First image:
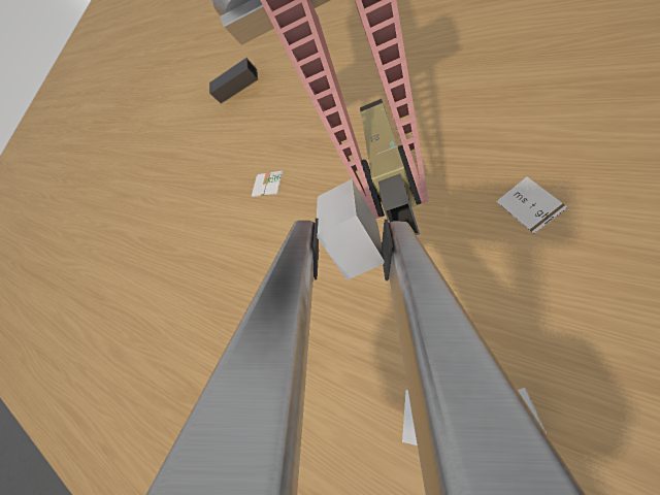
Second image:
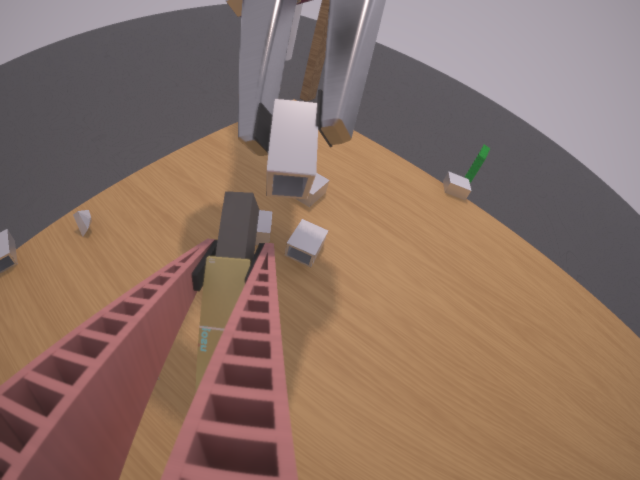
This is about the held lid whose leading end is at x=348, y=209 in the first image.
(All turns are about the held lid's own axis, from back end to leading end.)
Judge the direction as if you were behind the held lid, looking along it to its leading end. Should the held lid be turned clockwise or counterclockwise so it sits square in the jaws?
Clockwise
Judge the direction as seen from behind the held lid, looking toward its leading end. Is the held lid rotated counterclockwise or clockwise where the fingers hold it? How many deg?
Counterclockwise, 30.0°
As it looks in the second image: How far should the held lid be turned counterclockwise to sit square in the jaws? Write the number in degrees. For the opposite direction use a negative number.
30.0
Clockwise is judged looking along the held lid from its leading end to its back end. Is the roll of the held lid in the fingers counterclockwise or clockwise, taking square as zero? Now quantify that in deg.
Clockwise, 30.0°
